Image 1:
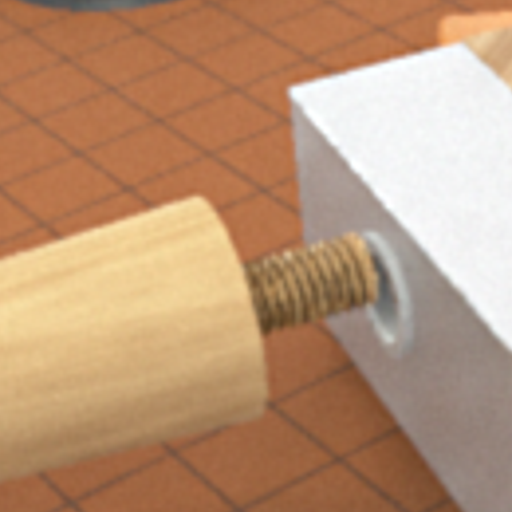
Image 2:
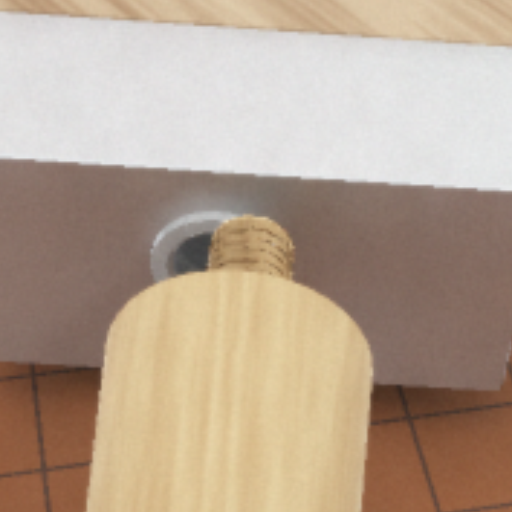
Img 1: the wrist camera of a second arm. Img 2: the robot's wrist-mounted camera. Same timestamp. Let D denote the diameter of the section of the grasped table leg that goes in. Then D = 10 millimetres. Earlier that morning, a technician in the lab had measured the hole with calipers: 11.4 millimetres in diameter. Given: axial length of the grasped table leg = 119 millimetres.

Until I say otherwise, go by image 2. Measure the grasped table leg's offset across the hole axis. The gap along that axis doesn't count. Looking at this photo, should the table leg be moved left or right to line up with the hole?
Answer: It should be moved left.

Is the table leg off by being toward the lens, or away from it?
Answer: Toward the lens, 8 mm.

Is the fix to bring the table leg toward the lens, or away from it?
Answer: Away from the lens, 8 mm.
